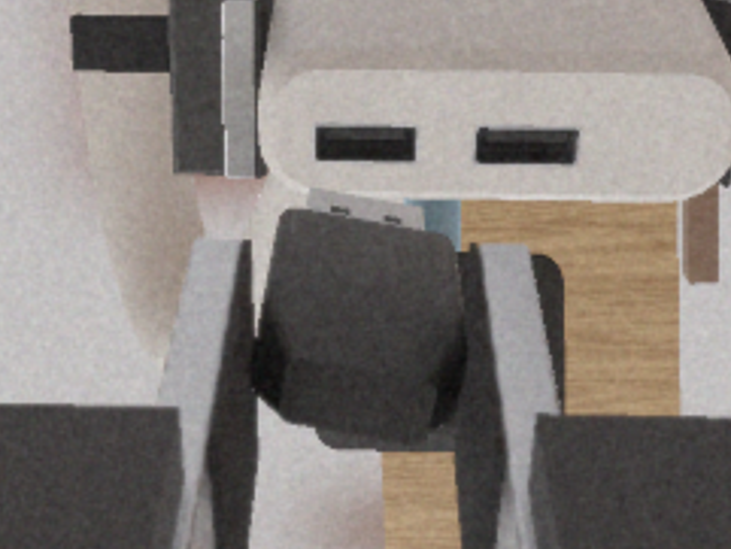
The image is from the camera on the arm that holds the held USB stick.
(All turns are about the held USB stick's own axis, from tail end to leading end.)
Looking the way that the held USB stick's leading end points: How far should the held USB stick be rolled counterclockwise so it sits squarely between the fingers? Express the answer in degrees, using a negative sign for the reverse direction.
9.8
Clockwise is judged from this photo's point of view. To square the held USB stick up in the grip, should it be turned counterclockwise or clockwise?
counterclockwise
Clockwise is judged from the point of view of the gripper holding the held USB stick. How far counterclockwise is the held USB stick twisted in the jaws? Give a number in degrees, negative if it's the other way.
-9.8
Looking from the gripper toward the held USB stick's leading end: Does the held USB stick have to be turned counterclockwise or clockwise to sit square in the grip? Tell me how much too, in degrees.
counterclockwise, 9.8 degrees
